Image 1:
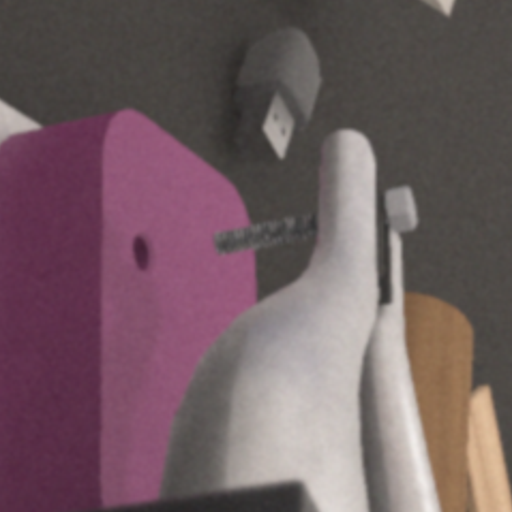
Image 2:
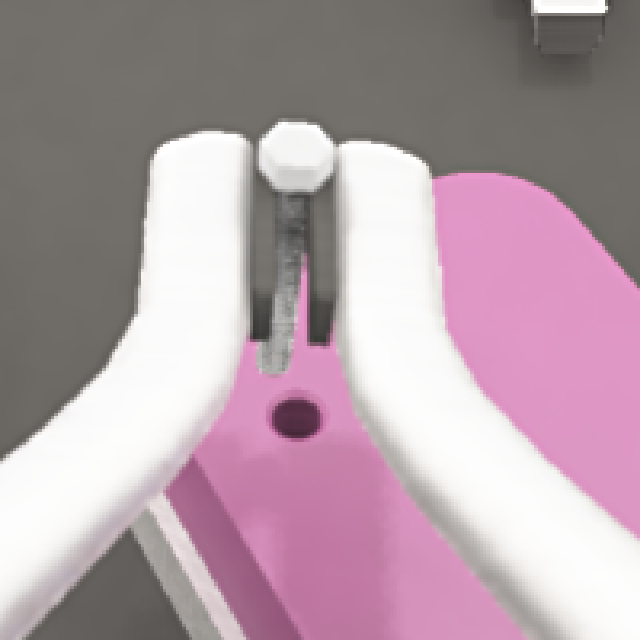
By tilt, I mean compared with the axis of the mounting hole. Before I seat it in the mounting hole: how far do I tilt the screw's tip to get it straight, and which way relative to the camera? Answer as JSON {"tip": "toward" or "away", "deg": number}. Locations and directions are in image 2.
{"tip": "away", "deg": 5}
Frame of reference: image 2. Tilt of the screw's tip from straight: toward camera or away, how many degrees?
Toward, 5°
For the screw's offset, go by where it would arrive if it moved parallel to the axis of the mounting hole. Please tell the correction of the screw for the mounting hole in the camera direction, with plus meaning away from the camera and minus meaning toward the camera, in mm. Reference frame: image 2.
+3.3 mm
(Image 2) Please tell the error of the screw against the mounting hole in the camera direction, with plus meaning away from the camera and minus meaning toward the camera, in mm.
-3.3 mm
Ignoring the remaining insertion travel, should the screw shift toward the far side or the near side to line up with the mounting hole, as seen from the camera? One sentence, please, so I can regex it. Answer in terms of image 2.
It should shift toward the far side.
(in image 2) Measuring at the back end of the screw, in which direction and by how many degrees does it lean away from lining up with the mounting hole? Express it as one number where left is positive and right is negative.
-3°
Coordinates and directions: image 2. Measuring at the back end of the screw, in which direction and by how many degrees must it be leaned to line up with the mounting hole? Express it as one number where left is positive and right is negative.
+3°
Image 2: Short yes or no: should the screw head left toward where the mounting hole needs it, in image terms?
No
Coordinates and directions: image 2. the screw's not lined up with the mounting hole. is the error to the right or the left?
to the left
